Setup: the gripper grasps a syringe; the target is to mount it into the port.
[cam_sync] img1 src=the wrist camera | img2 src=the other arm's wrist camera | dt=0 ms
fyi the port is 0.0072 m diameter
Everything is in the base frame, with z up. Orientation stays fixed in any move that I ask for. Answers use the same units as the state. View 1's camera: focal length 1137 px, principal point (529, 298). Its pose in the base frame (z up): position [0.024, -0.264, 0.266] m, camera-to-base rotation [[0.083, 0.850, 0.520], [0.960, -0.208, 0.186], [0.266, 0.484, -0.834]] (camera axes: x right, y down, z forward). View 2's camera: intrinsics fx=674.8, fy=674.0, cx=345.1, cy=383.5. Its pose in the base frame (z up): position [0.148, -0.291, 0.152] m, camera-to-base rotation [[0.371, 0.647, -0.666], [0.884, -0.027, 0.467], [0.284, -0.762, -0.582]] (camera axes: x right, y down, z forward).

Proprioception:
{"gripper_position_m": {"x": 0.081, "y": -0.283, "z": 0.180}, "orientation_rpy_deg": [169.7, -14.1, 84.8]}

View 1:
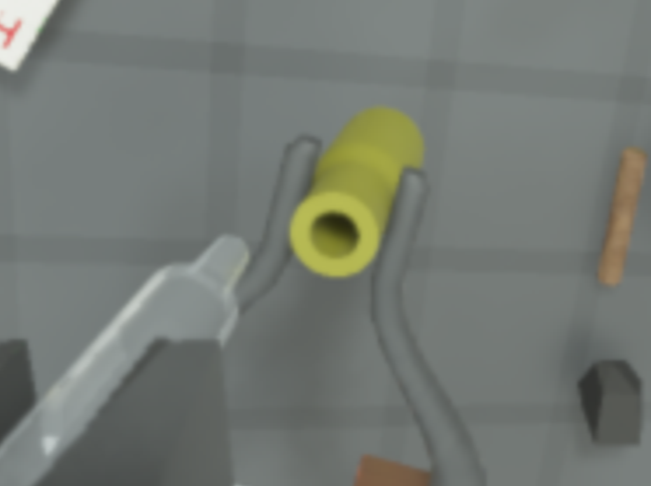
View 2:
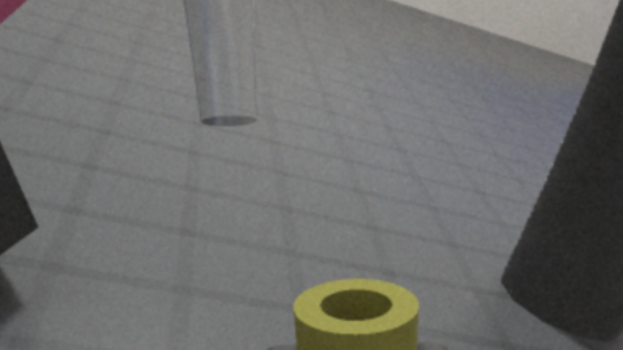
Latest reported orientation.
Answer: [169.7, -14.1, 84.8]
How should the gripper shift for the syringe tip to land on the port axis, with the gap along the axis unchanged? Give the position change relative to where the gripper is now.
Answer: {"x": 0.004, "y": 0.009, "z": 0.003}
